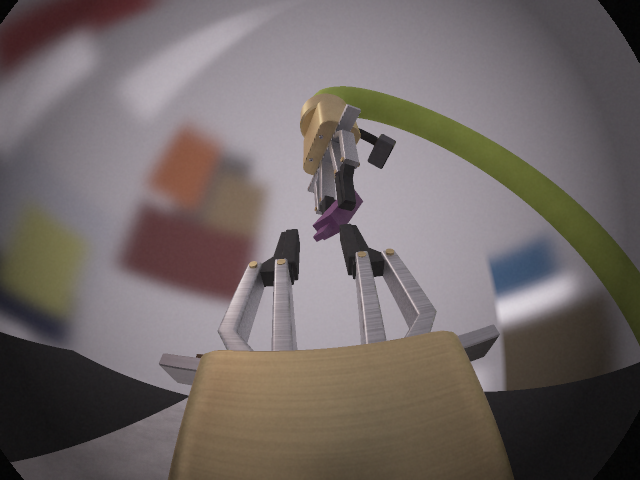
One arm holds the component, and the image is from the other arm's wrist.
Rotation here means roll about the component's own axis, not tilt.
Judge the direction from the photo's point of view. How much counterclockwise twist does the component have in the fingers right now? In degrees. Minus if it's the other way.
-21
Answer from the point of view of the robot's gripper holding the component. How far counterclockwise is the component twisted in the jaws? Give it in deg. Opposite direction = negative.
21
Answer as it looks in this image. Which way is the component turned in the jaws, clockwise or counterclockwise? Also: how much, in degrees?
clockwise, 21°
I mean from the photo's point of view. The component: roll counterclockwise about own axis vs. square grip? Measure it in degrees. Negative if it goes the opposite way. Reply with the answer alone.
-21
